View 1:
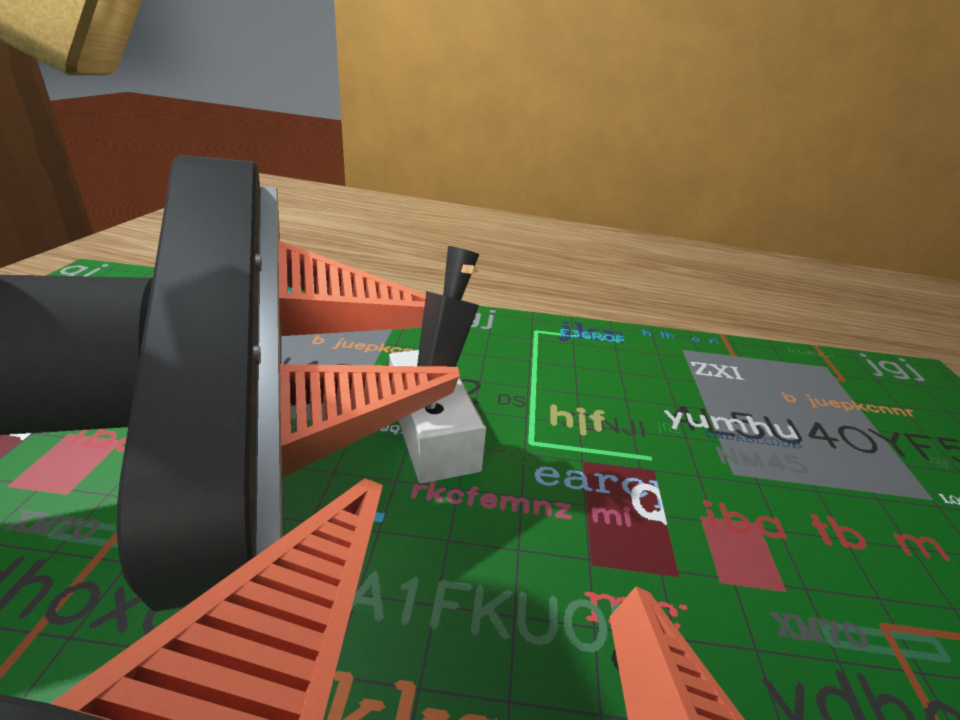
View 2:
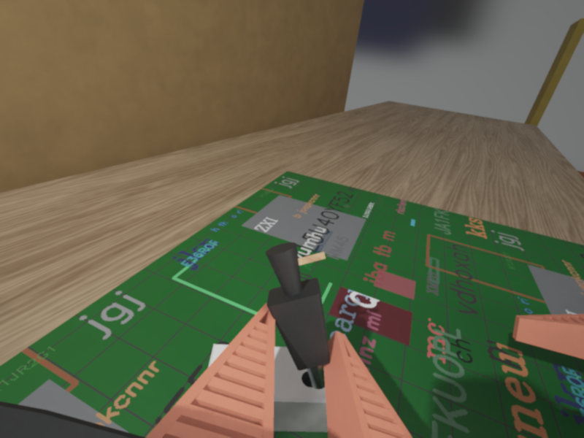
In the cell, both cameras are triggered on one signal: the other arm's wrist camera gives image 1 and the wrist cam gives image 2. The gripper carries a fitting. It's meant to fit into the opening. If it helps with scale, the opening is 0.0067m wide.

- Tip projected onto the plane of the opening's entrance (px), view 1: [425, 415]
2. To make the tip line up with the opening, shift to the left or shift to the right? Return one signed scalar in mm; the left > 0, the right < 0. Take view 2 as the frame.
4
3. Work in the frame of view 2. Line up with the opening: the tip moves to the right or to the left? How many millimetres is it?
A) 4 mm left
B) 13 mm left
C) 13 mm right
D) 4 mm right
A
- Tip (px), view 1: [425, 405]
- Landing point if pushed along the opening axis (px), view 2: [318, 389]
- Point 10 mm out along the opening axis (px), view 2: [313, 362]
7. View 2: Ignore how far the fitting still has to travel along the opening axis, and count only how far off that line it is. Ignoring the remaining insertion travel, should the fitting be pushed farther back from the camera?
Yes.
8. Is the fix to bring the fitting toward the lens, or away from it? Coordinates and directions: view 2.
Away from the lens, 3 mm.
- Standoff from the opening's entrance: 4 mm
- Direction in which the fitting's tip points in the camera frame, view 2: [0.26, 0.95, 0.19]
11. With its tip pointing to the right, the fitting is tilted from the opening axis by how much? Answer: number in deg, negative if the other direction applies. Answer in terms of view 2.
25
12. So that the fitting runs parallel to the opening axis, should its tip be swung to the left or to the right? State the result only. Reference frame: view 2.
Left
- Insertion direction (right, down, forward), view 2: [-0.10, 0.87, 0.49]
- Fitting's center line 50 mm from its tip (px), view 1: [460, 263]
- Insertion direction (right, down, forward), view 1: [-0.08, 0.84, 0.53]
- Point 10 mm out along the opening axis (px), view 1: [435, 385]
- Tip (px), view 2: [320, 382]
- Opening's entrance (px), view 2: [310, 379]
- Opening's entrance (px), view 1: [434, 408]
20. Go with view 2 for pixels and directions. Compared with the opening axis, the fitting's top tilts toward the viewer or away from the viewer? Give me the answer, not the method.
Away
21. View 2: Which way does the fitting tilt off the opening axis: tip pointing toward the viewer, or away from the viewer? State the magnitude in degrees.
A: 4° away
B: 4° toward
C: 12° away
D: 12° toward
D
